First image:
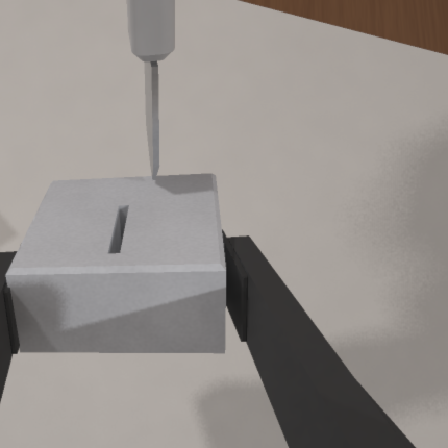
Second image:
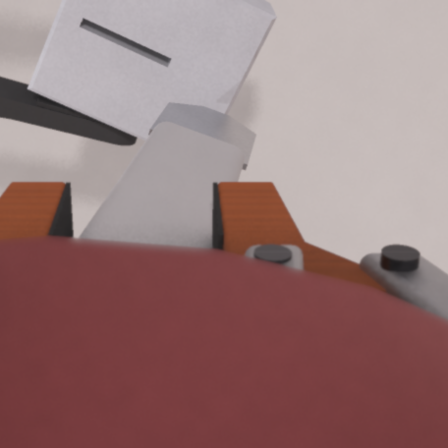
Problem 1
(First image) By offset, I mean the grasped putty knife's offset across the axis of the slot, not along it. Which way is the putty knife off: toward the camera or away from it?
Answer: Away from the camera, 26.2 mm.
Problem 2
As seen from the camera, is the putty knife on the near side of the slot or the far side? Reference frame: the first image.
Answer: far
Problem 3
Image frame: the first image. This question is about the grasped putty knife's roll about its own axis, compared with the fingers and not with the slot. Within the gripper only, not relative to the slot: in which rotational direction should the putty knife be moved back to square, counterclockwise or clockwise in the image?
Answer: Counterclockwise
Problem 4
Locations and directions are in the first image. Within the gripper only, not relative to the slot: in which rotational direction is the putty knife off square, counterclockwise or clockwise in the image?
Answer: Clockwise
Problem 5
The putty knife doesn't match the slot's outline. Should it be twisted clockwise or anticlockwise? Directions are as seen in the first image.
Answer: clockwise
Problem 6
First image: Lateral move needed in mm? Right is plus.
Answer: -8.3 mm
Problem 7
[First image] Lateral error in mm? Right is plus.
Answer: 8.3 mm
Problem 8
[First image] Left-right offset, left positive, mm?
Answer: -8.3 mm
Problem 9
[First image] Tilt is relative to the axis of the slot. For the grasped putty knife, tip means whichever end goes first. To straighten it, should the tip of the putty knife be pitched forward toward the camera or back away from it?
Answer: The tip should be pitched forward toward the camera.
